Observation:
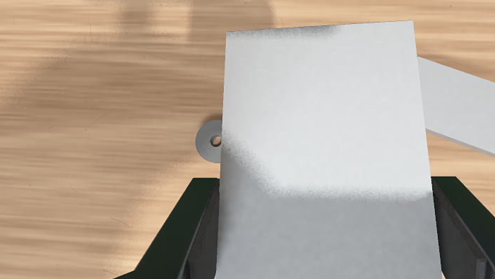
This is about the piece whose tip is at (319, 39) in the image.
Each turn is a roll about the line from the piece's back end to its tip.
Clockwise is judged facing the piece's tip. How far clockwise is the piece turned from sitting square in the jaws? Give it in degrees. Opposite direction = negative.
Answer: 5
